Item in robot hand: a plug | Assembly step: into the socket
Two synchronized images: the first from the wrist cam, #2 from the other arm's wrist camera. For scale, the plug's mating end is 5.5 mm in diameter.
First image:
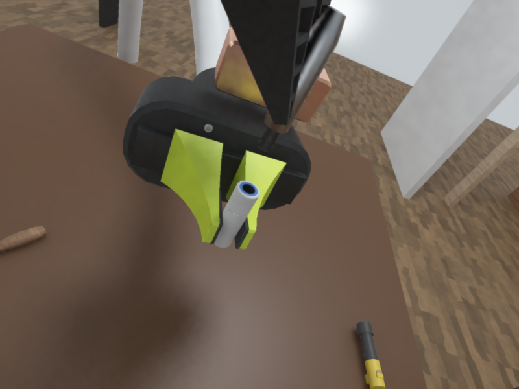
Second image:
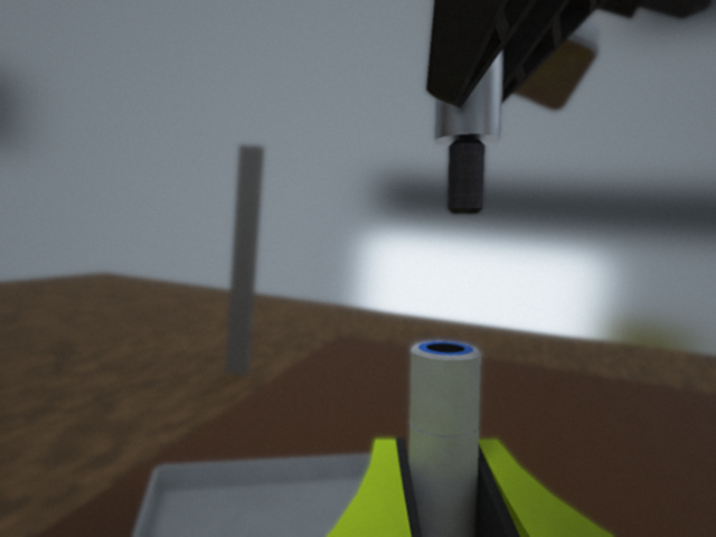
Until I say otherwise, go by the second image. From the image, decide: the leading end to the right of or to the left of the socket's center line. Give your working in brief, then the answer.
Leading end at [464, 214], socket at [445, 348]
Gap along the axis ≈ 21.3 mm
Pushed straight in, it lands at [461, 350]
Its miss has a component of 16.0 px to the right
Scale that way ≈ 6.43 px/mm
Offset = 16.0 / 6.43 = 2.5 mm
=> right

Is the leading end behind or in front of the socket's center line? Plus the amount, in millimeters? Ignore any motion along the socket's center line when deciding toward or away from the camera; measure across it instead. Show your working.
The second image: leading end at [464, 214], socket at [445, 348]
The first image: leading end at [263, 148], socket at [248, 189]
Let g be the gap along the axis, d the offset away from the second image's camera, and s the offset to the right in the second image
s ≈ 2.5 mm
In the second image it looks 20.4 mm out along the axis: 0.97 g + 0.25 d = 20.4
In the first image it looks 17.0 mm out along the axis: 0.79 g - 0.61 d - 0.12 s = 17.0
Solving: g = 21.2 mm, d = -0.8 mm
=> in front, 0.8 mm
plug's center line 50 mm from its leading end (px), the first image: [335, 13]
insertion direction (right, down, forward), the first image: [-0.40, 0.68, 0.61]
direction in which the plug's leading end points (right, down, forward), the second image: [-0.01, 1.00, 0.08]
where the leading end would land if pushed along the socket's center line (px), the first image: [243, 185]

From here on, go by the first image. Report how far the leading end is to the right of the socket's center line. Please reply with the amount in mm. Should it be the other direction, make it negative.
-2.6

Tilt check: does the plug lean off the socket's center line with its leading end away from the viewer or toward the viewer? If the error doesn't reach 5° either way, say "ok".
ok
